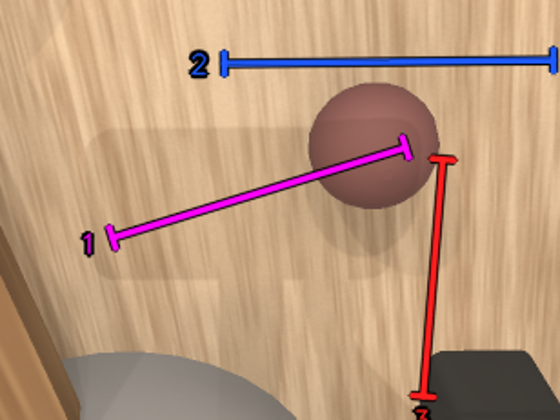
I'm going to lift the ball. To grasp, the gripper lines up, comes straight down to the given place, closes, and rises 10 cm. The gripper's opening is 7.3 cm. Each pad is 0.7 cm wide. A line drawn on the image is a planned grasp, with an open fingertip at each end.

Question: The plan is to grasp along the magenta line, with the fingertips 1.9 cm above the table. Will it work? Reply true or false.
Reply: false
